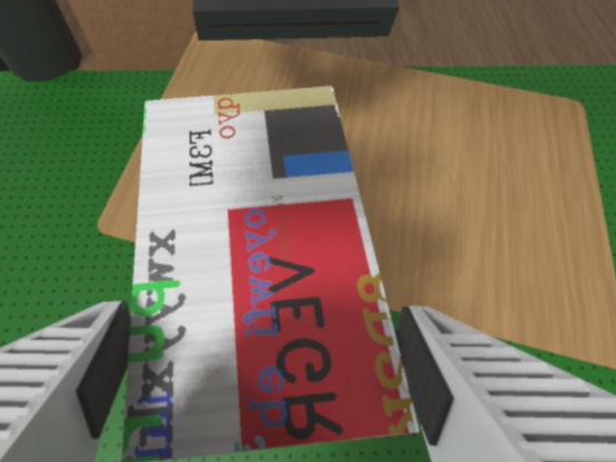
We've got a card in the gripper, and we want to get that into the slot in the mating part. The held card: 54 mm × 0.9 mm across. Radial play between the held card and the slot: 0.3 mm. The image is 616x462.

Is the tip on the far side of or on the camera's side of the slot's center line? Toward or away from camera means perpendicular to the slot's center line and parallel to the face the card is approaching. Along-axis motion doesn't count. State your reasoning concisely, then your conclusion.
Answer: Tip at (239, 94), slot at (294, 24)
Gap along the axis ≈ 28.9 mm
Pushed straight in, it lands at (239, 22)
Its miss has a component of 5.5 px towards the camera
Scale that way ≈ 2.64 px/mm
Offset = 5.5 / 2.64 = 2.1 mm
=> Camera's side
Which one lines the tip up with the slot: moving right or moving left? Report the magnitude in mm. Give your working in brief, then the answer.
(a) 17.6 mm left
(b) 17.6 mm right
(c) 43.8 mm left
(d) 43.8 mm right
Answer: Tip at (239, 94), slot at (294, 24)
Gap along the axis ≈ 28.9 mm
Pushed straight in, it lands at (239, 22)
Its miss has a component of 54.5 px left
Scale that way ≈ 3.1 px/mm
Offset = 54.5 / 3.1 = 17.6 mm
=> b
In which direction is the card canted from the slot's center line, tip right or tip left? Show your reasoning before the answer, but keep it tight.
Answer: Tip at (239, 94)
50 mm back along its center line: (254, 258)
If it were straight, that would be at (238, 264)
The difference has a component of 17.5 px right
At about 4.33 px/mm, that's 17.5 / 4.33 = 4.0 mm
Its rear end leans asin(4.0 / 50) = 5° that way, so its tip points left
=> Left
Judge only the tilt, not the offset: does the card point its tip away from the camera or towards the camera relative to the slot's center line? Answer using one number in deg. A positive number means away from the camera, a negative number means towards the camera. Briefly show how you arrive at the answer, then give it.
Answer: Tip at (239, 94)
50 mm back along its center line: (254, 258)
If it were straight, that would be at (238, 264)
The difference has a component of 3.8 px towards the camera
At about 1.16 px/mm, that's 3.8 / 1.16 = 3.3 mm
Its rear end leans asin(3.3 / 50) = 4° that way, so its tip points away from the camera
=> 4
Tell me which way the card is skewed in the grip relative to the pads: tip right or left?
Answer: Left
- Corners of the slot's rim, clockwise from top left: (212, 24), (376, 20), (375, 24), (213, 28)
